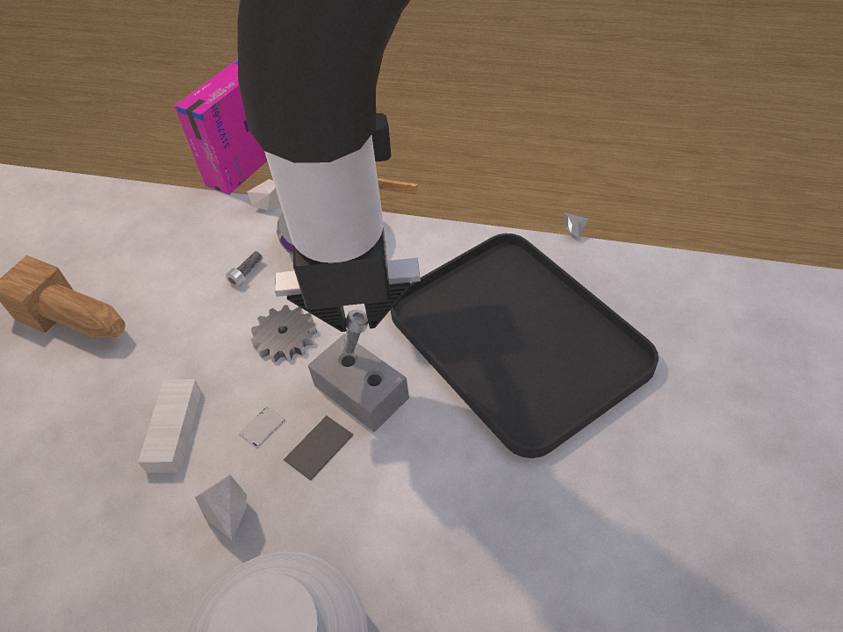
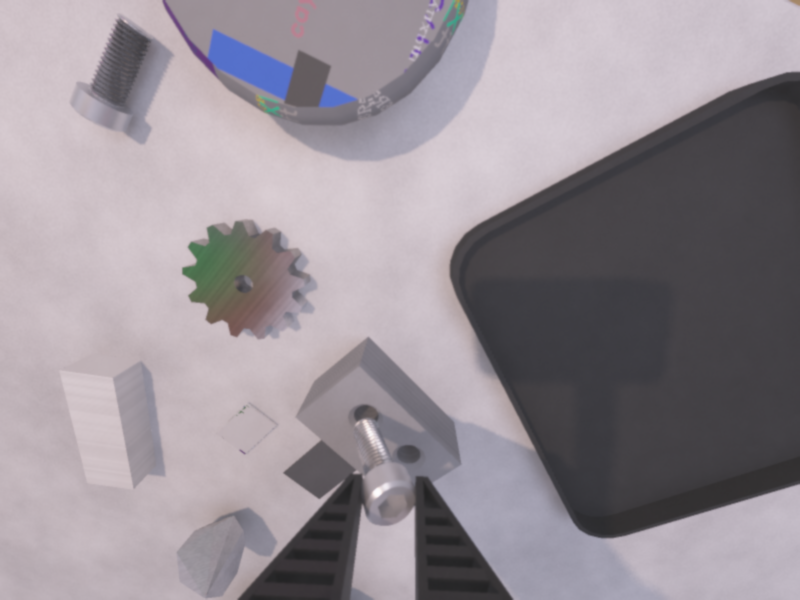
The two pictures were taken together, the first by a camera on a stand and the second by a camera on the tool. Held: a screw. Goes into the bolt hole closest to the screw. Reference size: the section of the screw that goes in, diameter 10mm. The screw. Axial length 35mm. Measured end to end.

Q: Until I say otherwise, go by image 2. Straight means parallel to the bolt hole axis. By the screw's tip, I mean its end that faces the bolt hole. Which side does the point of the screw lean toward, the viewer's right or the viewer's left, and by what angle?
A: The viewer's left, 20°

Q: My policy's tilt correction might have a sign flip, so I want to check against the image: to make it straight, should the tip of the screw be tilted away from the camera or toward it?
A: The tip should be tilted toward the camera.

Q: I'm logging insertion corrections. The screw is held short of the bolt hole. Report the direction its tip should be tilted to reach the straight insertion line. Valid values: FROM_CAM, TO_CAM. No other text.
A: TO_CAM

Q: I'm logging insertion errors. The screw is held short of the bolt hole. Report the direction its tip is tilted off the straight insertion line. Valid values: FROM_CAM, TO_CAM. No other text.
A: FROM_CAM

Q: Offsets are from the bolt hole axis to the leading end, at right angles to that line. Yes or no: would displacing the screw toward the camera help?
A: No

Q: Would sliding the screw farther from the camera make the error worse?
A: No

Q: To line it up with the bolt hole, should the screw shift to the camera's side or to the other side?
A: the other side

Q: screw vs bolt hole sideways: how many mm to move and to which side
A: 1 mm, left

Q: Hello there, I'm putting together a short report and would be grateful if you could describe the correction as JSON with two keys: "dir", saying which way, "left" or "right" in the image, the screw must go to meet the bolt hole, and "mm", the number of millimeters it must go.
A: {"dir": "left", "mm": 1}

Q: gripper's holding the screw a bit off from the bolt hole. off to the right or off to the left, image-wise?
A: to the right
